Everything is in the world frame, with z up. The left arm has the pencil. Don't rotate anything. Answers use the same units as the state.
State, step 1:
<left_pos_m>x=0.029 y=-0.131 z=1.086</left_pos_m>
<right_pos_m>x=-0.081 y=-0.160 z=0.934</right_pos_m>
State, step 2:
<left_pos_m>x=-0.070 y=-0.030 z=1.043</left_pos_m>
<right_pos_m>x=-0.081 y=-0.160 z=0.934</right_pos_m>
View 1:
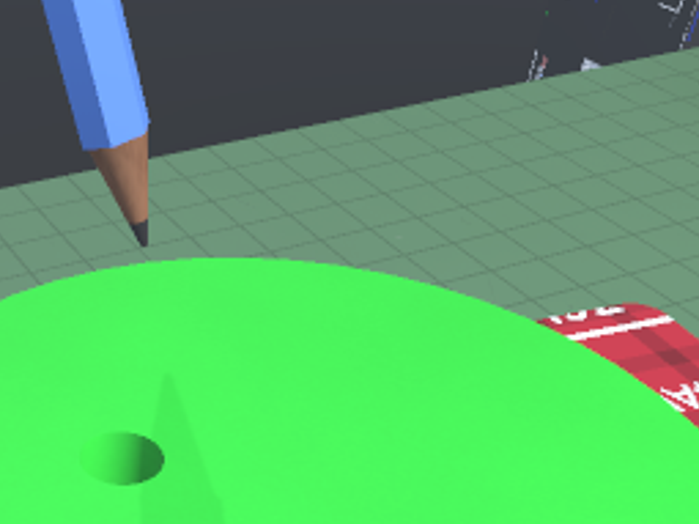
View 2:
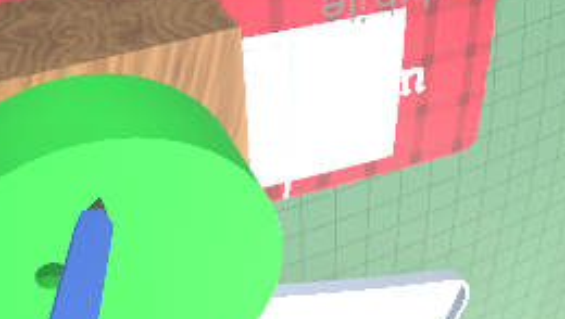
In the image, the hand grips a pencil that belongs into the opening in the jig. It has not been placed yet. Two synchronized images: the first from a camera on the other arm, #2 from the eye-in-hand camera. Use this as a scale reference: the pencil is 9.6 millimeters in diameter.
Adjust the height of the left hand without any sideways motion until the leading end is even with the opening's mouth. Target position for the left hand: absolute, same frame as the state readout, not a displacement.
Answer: x=-0.070 y=-0.030 z=1.034
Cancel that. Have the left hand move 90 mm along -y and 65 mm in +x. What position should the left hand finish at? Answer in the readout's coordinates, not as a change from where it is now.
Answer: x=-0.005 y=-0.120 z=1.043
